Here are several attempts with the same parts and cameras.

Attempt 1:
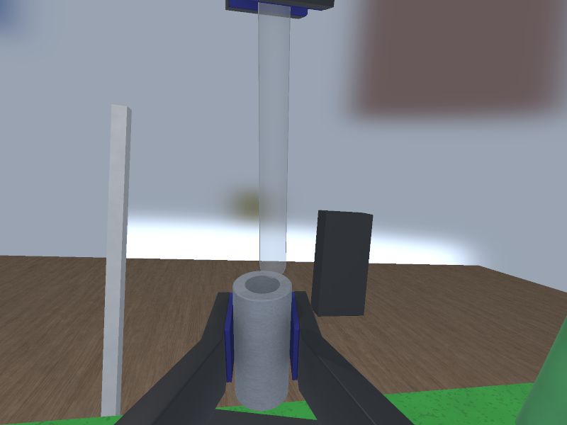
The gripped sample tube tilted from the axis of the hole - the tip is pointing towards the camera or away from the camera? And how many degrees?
2.0° towards
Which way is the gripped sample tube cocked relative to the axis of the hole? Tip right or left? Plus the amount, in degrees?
0.6° right
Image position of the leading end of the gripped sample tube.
(272, 276)
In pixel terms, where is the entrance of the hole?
(262, 284)
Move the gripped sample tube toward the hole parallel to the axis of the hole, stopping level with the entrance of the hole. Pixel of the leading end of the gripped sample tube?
(272, 298)

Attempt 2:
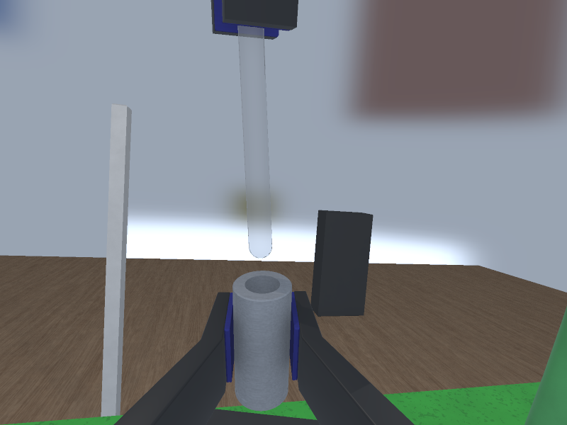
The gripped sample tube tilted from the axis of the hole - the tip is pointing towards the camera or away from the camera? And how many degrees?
9.3° towards
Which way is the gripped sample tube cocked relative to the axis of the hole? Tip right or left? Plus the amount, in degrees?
2.8° right
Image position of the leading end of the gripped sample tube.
(261, 257)
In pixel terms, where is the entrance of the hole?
(262, 284)
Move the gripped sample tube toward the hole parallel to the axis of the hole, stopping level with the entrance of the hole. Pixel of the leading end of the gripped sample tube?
(260, 278)

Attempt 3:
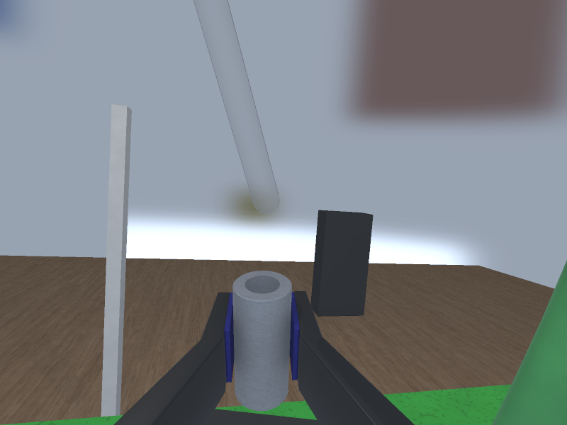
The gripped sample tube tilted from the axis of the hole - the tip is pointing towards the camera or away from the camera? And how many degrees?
3.6° away
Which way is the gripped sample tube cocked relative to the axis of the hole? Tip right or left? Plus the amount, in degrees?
15.3° right
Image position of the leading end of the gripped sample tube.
(269, 211)
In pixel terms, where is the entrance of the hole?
(262, 284)
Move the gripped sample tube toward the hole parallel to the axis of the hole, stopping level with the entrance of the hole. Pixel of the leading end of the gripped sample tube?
(268, 291)
